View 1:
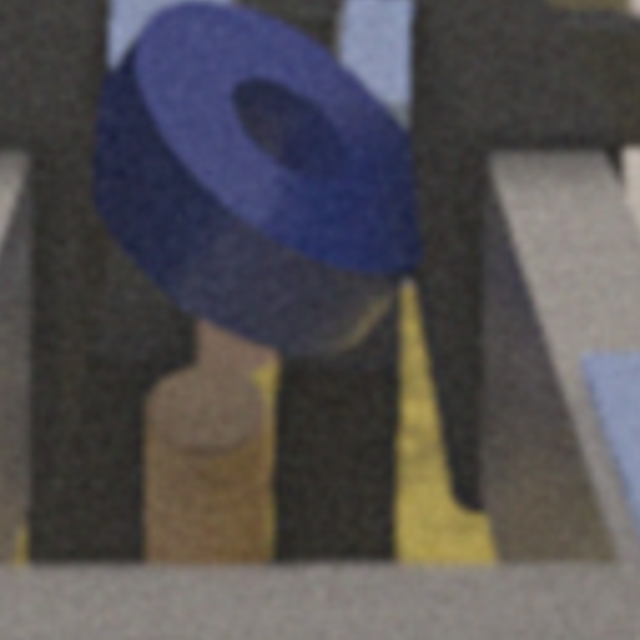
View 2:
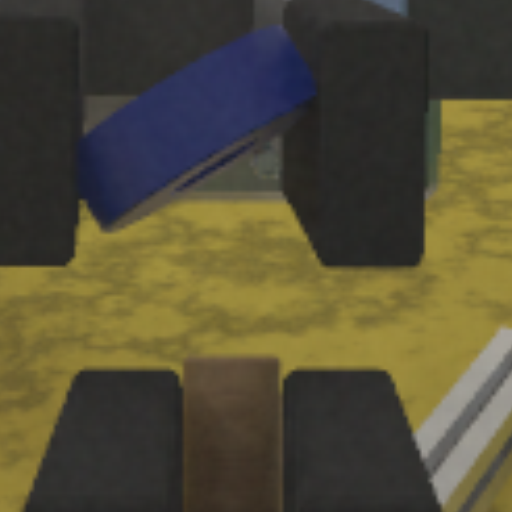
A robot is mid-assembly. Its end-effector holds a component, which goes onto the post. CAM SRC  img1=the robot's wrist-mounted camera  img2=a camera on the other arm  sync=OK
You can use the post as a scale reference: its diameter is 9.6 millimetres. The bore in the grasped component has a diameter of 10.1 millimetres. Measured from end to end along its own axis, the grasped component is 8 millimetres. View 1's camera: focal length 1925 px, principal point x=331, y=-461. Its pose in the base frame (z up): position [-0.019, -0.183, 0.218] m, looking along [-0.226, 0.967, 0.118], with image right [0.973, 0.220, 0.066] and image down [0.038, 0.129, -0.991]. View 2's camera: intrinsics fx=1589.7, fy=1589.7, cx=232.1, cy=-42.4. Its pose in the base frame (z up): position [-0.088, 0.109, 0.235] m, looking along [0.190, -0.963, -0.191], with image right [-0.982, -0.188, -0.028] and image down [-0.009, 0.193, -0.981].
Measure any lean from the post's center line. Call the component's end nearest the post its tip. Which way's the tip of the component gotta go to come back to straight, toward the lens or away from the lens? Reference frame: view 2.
Toward

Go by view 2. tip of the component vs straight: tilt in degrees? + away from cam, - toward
+2°

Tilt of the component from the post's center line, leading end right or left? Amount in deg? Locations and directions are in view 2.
Right, 32°

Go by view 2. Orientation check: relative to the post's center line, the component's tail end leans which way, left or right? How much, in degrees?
Left, 32°
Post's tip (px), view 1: x=207, y=405
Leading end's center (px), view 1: x=228, y=210
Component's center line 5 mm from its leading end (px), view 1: x=265, y=161
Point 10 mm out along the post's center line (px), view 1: x=207, y=299
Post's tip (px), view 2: x=232, y=355
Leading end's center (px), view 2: x=216, y=166
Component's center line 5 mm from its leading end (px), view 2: x=190, y=123
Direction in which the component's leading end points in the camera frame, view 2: [0.53, 0.83, -0.18]
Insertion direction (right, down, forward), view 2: [0.00, 0.97, -0.24]
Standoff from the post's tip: 18.4 mm
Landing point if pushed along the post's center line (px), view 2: x=215, y=355
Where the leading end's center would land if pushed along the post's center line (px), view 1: x=228, y=410
